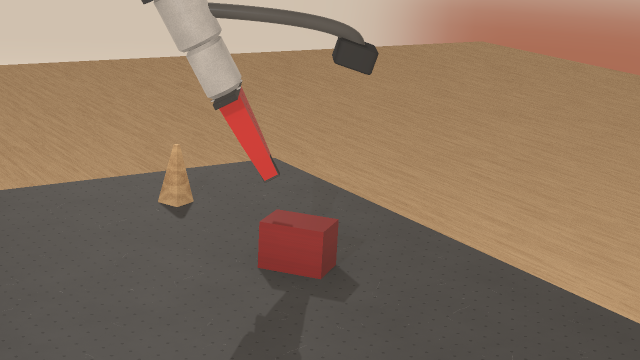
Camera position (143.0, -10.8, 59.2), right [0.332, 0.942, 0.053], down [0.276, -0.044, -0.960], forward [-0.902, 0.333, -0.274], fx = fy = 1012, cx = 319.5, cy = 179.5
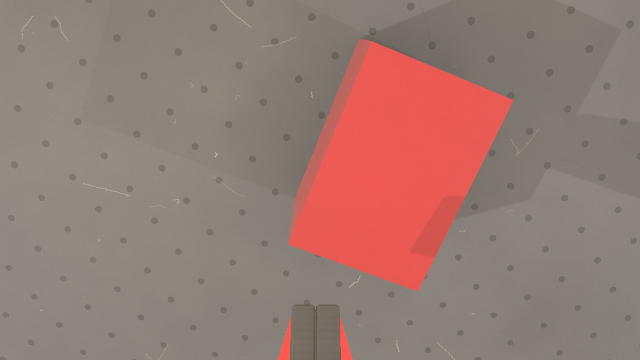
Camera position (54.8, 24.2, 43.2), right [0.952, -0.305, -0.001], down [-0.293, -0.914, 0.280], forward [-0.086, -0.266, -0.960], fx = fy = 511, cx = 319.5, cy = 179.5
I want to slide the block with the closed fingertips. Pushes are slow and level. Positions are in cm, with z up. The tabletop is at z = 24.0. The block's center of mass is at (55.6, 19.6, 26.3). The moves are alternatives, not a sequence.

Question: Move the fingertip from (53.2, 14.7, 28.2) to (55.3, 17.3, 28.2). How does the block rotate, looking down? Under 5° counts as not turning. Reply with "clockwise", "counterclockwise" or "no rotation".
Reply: counterclockwise

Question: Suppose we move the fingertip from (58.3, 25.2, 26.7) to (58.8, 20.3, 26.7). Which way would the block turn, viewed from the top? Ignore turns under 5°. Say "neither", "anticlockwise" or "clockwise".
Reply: clockwise

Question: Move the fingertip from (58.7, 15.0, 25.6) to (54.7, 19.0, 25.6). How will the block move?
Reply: It slides, and turns clockwise by about 35° (seen from above).

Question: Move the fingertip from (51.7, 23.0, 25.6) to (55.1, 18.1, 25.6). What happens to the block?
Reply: It slides, and turns counterclockwise by about 55° (seen from above).

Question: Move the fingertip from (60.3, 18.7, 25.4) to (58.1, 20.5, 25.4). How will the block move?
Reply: It slides, and turns counterclockwise by about 15° (seen from above).

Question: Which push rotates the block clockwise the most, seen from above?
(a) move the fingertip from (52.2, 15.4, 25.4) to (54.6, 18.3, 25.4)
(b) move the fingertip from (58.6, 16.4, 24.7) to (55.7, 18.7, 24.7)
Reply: (b)

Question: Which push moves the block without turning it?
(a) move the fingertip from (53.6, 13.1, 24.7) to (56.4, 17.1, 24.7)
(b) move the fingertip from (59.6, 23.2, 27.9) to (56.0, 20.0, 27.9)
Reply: (b)
